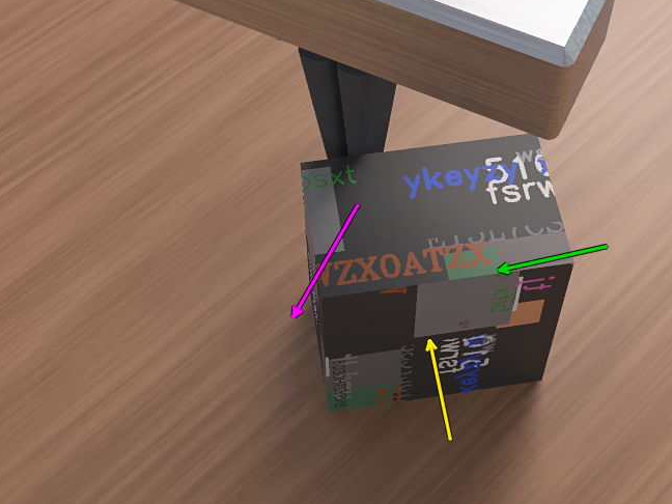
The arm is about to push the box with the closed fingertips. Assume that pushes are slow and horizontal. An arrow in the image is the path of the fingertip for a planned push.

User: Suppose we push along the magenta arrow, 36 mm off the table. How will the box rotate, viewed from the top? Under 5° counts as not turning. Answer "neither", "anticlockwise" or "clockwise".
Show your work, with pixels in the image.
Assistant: The push goes from [357, 205] to [293, 316].
In the image, it goes mostly down.
The center of mass is at [428, 278]. Projected to the push's height, it's at [427, 290].
The push's line passes left of the center of mass.
Pushing down, left of the center of mass, turns it counterclockwise.
Answer: anticlockwise
